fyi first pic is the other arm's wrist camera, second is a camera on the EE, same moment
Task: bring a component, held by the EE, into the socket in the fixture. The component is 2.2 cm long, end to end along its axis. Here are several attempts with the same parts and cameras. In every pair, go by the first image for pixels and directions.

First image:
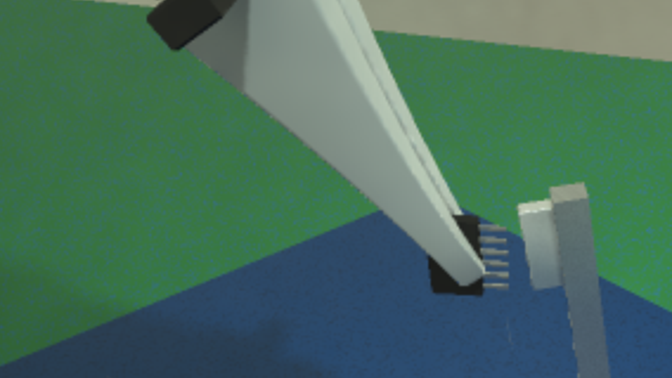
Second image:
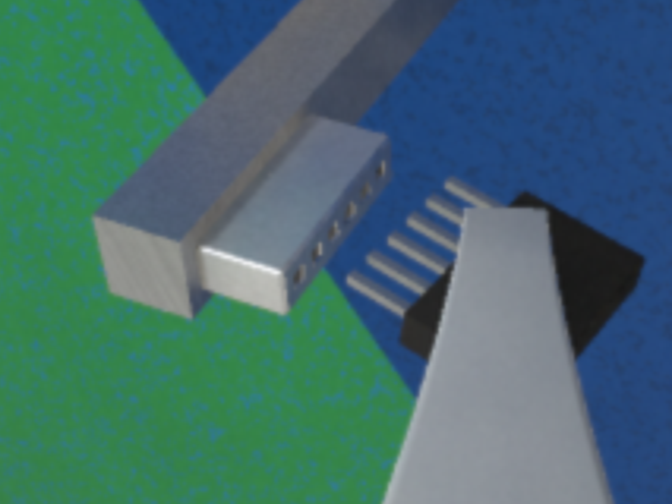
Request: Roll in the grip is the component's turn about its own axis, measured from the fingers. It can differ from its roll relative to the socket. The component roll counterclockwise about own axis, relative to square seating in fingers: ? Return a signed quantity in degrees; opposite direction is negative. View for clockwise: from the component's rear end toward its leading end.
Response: -0.7

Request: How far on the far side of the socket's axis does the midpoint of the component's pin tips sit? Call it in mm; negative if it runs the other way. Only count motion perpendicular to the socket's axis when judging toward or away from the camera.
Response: 1.7

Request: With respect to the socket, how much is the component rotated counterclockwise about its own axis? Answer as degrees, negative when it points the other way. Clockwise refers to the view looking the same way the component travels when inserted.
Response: 0.0
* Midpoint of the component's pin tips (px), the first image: [507, 258]
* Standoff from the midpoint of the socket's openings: 5.4 mm

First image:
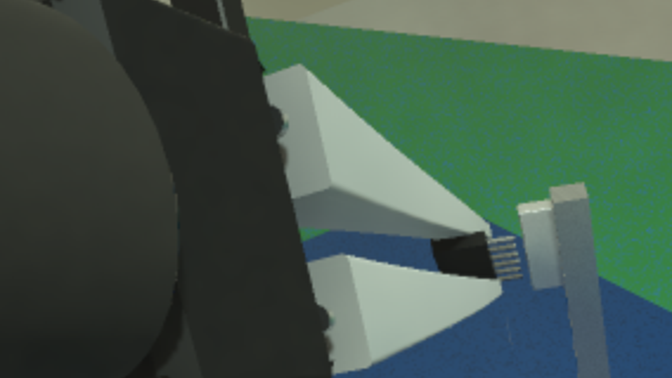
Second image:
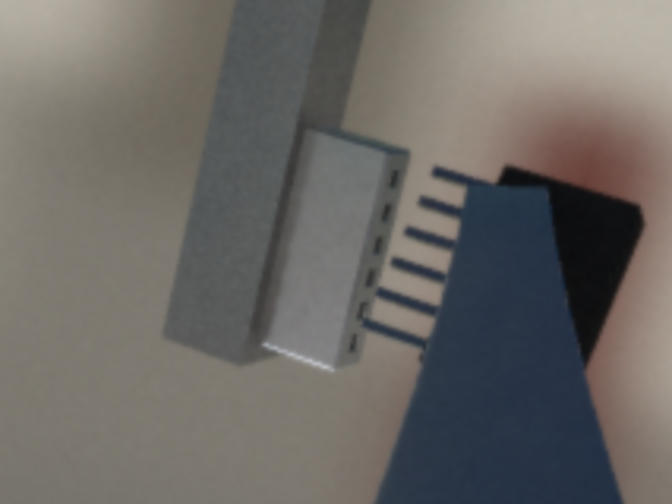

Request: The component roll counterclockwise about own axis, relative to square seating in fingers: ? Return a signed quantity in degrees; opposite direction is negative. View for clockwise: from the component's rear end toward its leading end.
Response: 28.0

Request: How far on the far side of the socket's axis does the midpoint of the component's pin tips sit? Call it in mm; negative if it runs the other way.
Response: 0.9

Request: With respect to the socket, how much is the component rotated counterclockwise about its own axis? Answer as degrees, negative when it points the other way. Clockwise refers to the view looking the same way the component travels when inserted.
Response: -27.5
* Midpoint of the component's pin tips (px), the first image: [518, 257]
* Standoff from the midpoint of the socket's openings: 2.2 mm

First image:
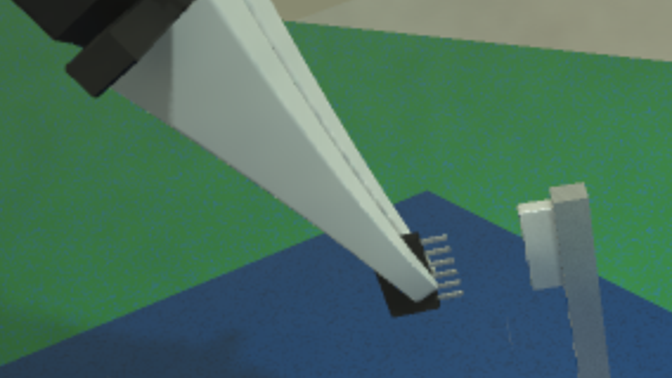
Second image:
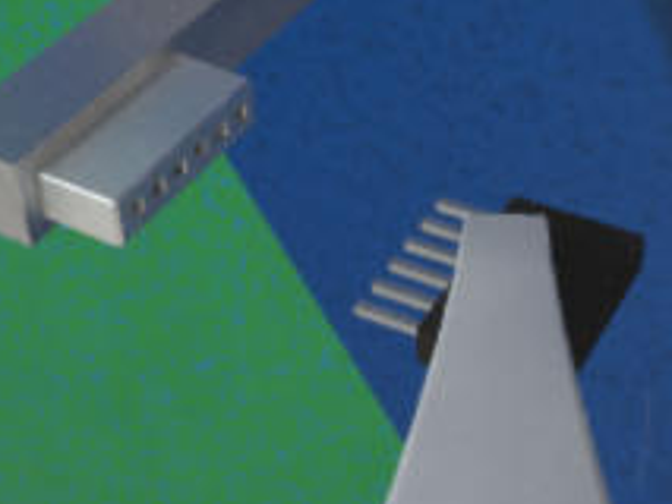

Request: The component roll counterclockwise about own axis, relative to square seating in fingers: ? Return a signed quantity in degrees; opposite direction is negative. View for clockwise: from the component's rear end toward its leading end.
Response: 0.0

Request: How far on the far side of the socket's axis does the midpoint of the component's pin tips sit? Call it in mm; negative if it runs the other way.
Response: 8.7

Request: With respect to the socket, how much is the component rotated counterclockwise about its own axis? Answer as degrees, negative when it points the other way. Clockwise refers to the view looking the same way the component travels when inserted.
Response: 0.9
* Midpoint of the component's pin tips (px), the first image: [455, 265]
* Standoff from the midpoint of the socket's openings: 20.9 mm
